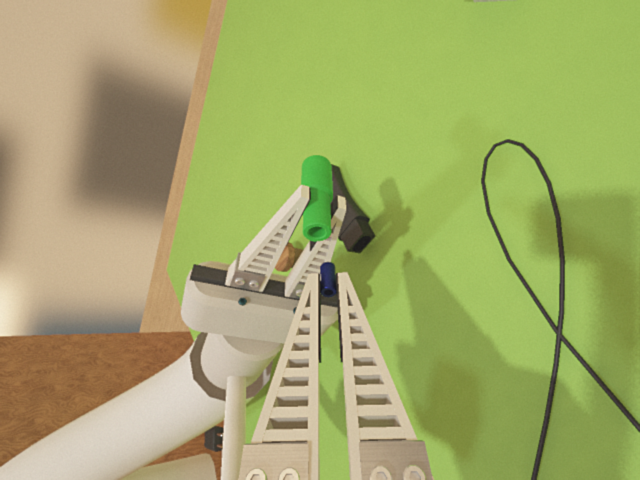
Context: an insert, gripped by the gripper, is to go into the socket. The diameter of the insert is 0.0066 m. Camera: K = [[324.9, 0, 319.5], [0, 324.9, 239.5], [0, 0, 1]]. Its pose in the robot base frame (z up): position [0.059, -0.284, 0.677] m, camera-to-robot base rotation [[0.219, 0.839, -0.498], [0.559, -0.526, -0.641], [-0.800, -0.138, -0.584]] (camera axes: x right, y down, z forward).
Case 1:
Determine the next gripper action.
Swing the insert's back end 9 deg further from the camera, pivoting on its tip. Move the insert 4 mm to the left and 9 mm nearer to the camera. Then push it straight in.

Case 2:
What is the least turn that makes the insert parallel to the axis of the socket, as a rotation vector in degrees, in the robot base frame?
[2, 5, -7]

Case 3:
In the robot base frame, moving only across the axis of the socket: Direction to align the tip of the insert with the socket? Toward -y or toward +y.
+y

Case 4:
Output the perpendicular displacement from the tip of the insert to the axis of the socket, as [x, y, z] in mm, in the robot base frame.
[-2.2, 4.6, 8.3]
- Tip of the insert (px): [327, 266]
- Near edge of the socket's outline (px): [316, 227]
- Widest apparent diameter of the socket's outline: 17 px
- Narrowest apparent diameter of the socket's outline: 11 px
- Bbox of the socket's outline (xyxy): [308, 227, 325, 238]
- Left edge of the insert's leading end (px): [320, 267]
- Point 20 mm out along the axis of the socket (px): [317, 271]
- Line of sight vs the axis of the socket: 50 deg
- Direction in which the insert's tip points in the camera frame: [-0.01, -0.67, 0.74]
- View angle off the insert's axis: 47 deg
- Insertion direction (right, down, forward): [-0.01, -0.78, 0.63]
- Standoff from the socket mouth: 12 mm
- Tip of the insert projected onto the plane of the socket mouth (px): [327, 245]
